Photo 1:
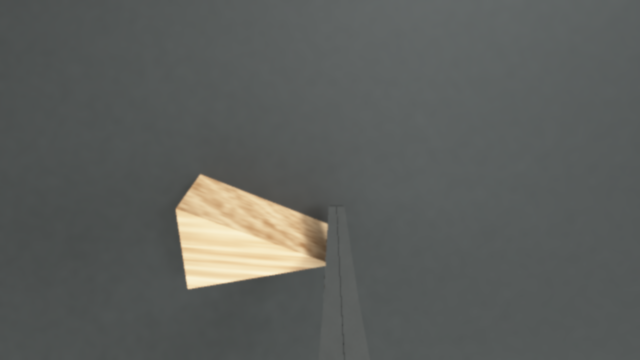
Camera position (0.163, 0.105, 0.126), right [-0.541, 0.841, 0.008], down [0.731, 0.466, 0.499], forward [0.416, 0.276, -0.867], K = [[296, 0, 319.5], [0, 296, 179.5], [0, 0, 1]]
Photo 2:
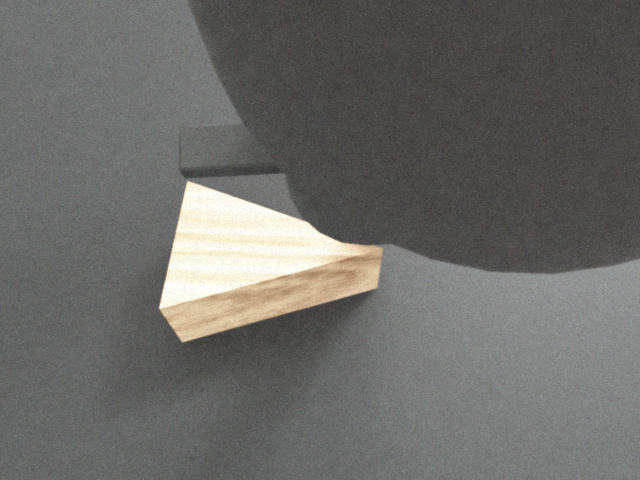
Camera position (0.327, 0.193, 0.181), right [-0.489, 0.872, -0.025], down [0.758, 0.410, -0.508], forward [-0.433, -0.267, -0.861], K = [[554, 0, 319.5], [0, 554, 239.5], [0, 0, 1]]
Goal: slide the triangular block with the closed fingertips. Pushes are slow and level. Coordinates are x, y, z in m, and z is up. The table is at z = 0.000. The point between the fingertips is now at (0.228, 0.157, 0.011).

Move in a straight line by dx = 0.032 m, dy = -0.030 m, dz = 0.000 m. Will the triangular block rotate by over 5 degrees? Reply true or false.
true

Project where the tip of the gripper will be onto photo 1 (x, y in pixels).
(248, 227)
